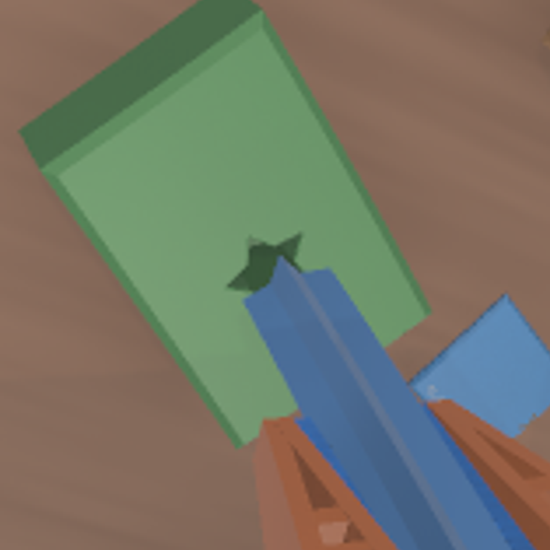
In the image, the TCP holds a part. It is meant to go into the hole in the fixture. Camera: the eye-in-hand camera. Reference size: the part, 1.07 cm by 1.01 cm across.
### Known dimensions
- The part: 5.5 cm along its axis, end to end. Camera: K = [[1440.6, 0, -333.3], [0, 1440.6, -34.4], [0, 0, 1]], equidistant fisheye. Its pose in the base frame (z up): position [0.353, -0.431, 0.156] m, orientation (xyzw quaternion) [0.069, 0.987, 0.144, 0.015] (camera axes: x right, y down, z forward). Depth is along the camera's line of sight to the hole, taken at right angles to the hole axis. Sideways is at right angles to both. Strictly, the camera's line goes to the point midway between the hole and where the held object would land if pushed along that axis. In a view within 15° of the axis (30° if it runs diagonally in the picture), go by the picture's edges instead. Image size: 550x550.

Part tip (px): (289, 296)
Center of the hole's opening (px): (270, 271)
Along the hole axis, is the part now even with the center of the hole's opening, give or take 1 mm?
No
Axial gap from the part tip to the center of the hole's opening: 12.2 mm
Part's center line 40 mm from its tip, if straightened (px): (442, 509)
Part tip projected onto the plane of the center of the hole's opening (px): (252, 247)
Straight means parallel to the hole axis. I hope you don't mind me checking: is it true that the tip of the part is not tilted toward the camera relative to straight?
Yes
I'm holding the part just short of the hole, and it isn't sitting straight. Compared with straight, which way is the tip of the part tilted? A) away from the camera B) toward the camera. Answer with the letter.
A
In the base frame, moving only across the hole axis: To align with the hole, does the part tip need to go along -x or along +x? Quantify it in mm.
-x, 2.5 mm
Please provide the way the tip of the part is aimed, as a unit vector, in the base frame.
[-0.09, 0.04, -1.00]
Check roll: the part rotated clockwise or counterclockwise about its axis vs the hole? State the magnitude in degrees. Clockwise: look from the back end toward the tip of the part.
Clockwise, 16 deg
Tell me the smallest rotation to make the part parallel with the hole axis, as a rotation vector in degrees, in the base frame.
[-2, -5, 0]
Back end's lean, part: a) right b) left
b
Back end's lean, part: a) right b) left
b
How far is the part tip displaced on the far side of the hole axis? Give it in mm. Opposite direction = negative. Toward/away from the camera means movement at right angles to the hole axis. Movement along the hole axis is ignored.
-4.6
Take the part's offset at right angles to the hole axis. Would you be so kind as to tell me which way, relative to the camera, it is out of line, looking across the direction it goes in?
Toward the camera
